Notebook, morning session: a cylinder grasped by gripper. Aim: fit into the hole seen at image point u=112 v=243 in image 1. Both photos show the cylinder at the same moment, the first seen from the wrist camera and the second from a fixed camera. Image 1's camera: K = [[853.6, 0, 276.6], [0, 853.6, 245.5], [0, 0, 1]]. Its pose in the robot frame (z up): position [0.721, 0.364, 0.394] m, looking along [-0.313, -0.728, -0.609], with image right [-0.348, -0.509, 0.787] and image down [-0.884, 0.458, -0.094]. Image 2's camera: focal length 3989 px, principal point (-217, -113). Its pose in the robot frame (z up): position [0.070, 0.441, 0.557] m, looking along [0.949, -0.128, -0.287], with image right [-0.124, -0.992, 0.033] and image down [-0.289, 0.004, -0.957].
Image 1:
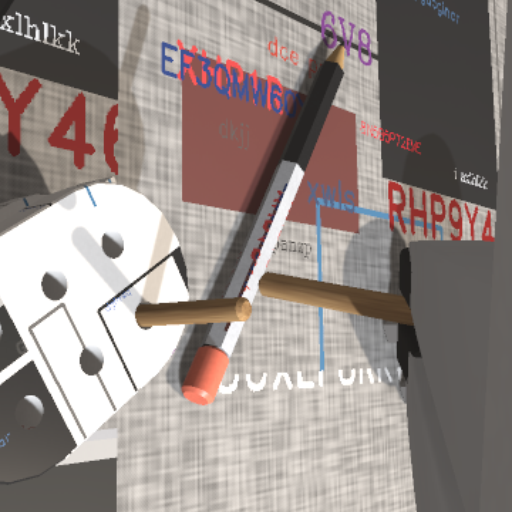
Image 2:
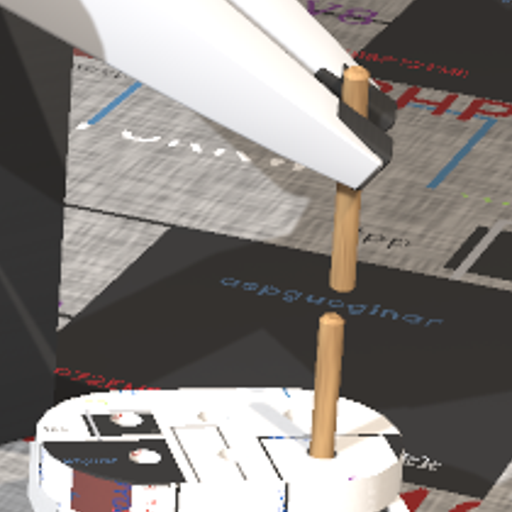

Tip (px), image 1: (263, 283)
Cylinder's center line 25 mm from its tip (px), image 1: (394, 308)
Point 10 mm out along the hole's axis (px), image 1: (151, 238)
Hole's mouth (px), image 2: (299, 415)
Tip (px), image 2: (342, 288)
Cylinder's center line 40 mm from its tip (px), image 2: (356, 84)
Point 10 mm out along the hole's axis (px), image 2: (303, 361)
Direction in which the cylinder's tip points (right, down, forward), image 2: [0.01, 0.87, 0.49]
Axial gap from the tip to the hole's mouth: 28.4 mm
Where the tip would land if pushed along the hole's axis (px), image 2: (329, 444)
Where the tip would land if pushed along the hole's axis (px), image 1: (146, 293)
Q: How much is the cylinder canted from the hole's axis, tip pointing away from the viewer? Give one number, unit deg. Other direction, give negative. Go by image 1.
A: -1
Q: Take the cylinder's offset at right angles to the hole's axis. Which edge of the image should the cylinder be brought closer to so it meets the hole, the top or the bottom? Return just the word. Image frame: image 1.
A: top
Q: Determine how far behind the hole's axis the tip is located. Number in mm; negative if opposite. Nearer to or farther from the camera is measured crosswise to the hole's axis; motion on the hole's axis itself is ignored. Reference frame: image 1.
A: 6.8
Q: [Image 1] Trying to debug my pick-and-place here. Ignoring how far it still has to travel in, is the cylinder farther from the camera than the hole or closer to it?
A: Farther
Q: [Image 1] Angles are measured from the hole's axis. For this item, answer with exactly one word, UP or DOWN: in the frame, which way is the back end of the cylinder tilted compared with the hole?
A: DOWN
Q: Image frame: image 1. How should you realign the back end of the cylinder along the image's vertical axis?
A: Tilt it up
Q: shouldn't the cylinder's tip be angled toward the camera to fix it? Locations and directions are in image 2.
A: yes
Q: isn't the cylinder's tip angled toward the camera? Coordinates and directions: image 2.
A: no
